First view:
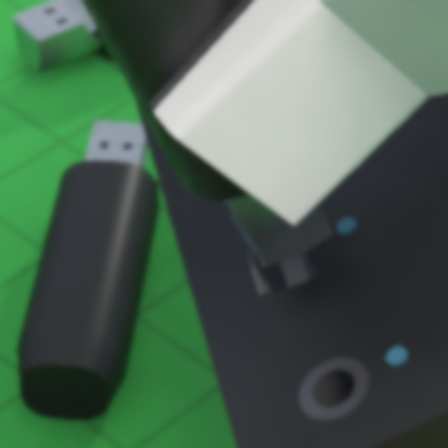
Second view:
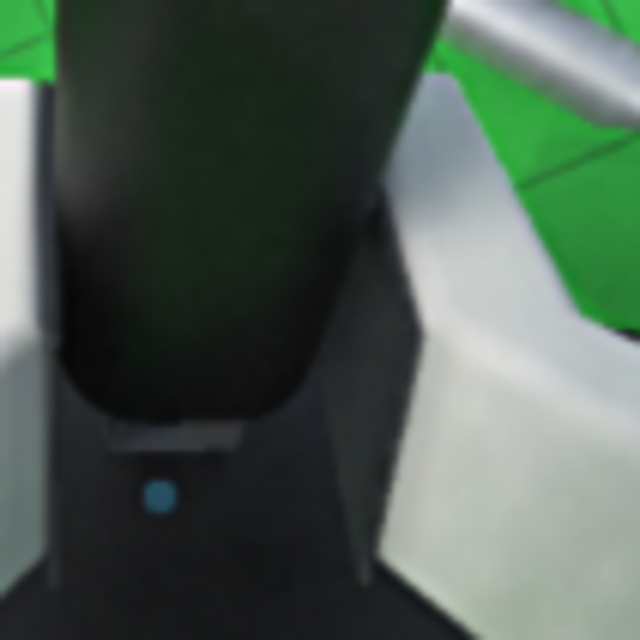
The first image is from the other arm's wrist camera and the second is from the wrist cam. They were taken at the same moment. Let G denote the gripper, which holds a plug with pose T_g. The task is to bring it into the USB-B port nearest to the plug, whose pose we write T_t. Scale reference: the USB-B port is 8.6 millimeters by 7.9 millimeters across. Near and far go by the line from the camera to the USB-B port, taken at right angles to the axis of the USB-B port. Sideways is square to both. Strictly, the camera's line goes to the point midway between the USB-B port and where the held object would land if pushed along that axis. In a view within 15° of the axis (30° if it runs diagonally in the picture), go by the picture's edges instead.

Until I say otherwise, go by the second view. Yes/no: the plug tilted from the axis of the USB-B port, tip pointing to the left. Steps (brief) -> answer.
Tip at (169, 396)
30 mm back along its center line: (211, 159)
If it were straight, that would be at (160, 115)
The difference has a component of 49.1 px to the right
At about 21.19 px/mm, that's 49.1 / 21.19 = 2.3 mm
Its rear end leans asin(2.3 / 30) = 4° that way, so its tip points to the left
=> yes

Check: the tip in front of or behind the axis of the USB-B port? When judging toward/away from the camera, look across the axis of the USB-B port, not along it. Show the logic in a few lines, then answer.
The second view: tip at (169, 396), USB-B port at (178, 403)
The first view: tip at (286, 235), USB-B port at (287, 256)
Let g be the gap along the axis, d the offset away from the second view's camera, and s the offset to the right in the second view
s ≈ -0.6 mm
In the second view it looks 0.4 mm out along the axis: 0.44 g + 0.9 d + 0.01 s = 0.4
In the first view it looks 1.8 mm out along the axis: 0.72 g - 0.02 d + 0.69 s = 1.8
Solving: g = 3.0 mm, d = -1.0 mm
=> in front

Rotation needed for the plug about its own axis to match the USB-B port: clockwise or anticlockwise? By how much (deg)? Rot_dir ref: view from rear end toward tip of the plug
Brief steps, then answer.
Across its tip, its midline runs from (106, 397) to (231, 395)
Matched to the USB-B port, that would run from (107, 383) to (230, 409)
So it's rolled about 13° anticlockwise
=> clockwise, 13°

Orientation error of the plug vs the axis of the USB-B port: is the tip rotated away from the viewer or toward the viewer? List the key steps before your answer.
If it were straight, the plug would be seen about 26° from end-on
It's seen about 22° from end-on
Its rear end leans 26 - 22 = 4° toward the viewer, so its tip points away from the viewer
=> away
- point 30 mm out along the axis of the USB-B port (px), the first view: (158, 58)
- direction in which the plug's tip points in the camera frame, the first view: [0.32, 0.70, 0.63]
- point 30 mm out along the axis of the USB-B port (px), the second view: (174, 135)
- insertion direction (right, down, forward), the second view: [0.09, 0.54, 0.84]
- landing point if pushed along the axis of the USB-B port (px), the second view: (169, 417)
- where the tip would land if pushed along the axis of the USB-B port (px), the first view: (299, 254)

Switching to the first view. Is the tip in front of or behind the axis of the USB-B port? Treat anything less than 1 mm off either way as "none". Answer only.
none
